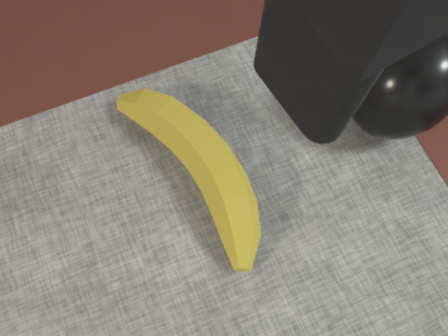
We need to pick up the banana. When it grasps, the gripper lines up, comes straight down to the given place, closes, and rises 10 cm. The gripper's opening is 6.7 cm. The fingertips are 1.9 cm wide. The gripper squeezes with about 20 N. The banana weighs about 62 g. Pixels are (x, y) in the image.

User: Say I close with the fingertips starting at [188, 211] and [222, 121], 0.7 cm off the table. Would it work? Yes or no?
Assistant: Yes
